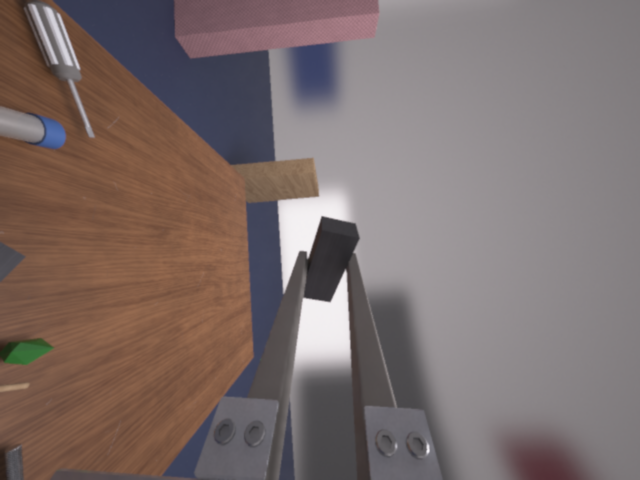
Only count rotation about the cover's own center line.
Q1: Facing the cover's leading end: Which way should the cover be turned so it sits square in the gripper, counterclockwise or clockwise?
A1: clockwise
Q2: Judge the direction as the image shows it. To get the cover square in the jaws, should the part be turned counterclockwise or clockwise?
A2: counterclockwise
